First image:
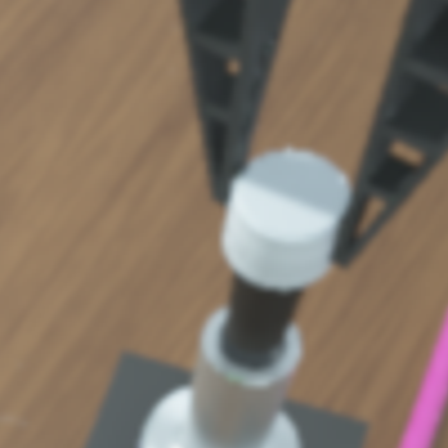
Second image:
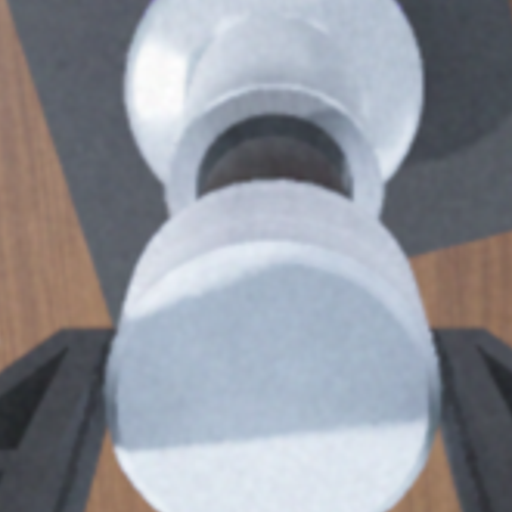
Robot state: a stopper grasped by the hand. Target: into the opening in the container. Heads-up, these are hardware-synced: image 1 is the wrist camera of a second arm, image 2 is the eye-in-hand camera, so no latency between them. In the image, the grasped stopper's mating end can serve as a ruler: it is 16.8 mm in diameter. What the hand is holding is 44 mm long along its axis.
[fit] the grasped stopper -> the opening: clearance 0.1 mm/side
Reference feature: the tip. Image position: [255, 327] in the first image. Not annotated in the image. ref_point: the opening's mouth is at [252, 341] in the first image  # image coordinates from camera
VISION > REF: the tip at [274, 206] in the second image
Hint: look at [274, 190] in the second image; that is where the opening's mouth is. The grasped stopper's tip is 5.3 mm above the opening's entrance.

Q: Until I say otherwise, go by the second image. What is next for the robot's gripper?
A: It's lined up and straight, so push it straight in.
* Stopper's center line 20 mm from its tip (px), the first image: [271, 270]
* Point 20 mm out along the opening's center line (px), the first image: [267, 286]
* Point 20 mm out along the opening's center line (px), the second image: [274, 255]
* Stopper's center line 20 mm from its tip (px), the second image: [273, 279]
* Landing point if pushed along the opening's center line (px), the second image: [274, 191]
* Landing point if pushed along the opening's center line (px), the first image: [251, 341]
